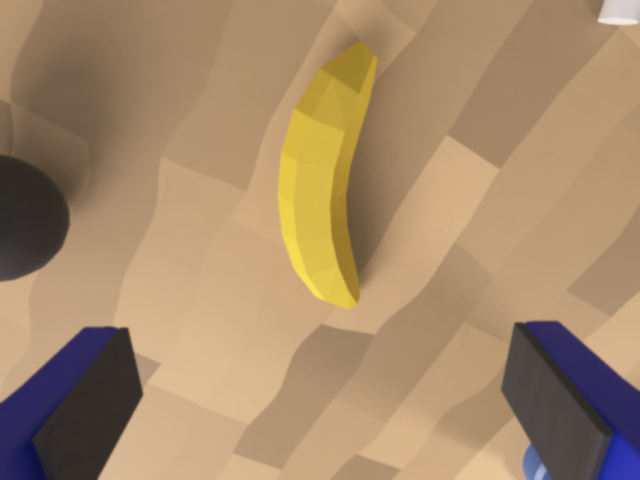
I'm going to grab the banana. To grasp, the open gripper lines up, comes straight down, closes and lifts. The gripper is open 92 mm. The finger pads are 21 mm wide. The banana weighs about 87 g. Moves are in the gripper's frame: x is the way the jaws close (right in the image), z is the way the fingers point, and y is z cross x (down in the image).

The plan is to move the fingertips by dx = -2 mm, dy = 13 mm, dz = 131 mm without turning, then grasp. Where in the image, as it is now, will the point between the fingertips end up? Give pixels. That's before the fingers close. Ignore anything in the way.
[316, 225]

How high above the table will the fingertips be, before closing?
9 mm

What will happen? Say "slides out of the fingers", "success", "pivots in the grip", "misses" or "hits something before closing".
success

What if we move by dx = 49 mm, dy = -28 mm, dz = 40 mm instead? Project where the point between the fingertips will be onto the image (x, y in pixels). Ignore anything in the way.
[474, 200]

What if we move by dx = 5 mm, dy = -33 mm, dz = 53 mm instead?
[332, 178]

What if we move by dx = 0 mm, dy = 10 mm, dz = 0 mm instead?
[322, 390]

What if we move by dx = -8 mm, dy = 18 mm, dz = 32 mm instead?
[298, 341]

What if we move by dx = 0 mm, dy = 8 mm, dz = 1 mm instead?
[322, 383]

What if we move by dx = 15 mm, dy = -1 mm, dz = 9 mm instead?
[375, 331]

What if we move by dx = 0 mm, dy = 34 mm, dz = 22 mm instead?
[322, 400]

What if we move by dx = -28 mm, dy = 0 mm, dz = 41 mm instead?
[239, 282]
